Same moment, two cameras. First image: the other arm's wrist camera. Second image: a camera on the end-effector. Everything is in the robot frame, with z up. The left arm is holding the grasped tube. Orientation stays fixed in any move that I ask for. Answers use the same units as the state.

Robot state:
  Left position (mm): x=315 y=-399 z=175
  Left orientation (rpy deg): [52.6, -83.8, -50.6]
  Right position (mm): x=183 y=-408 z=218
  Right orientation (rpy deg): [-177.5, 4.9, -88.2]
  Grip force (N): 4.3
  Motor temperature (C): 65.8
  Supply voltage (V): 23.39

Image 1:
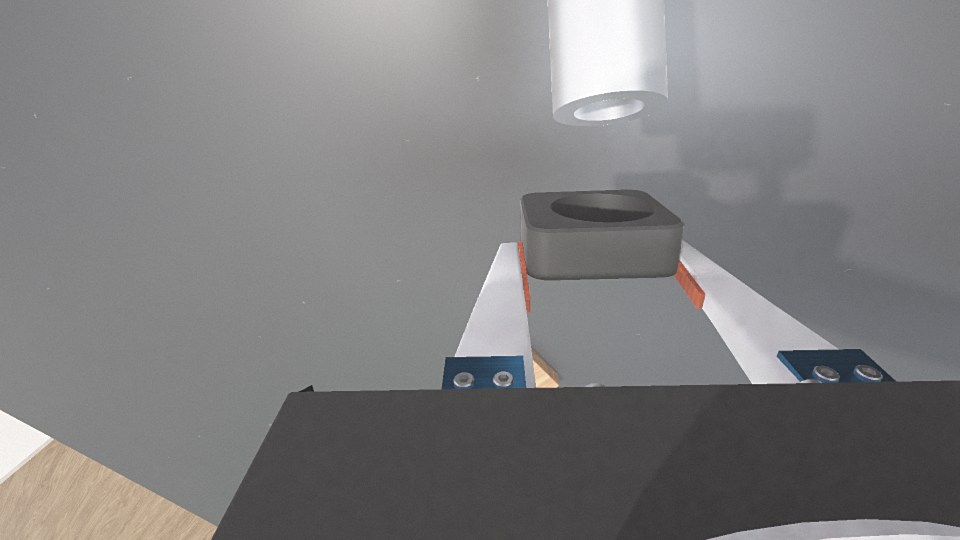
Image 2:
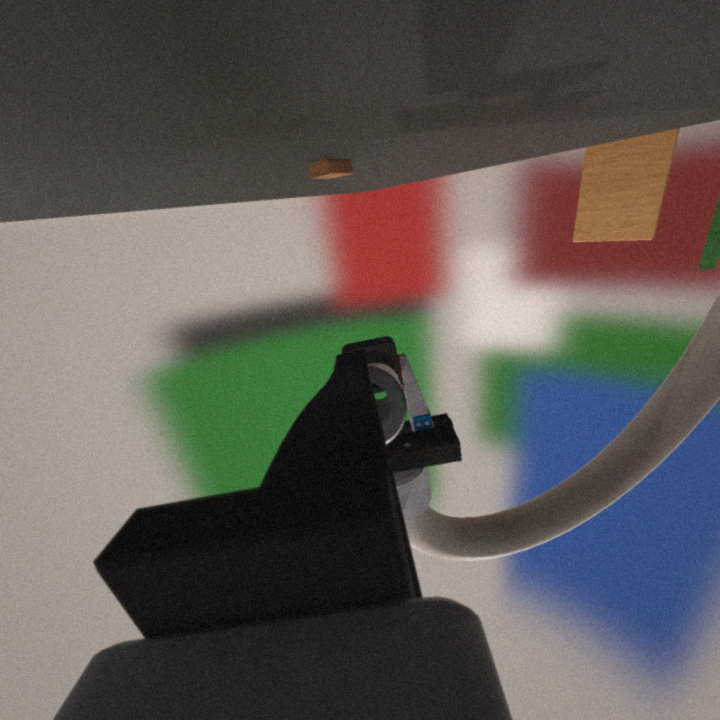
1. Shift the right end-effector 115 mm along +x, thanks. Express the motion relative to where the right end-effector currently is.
x=115 y=0 z=0
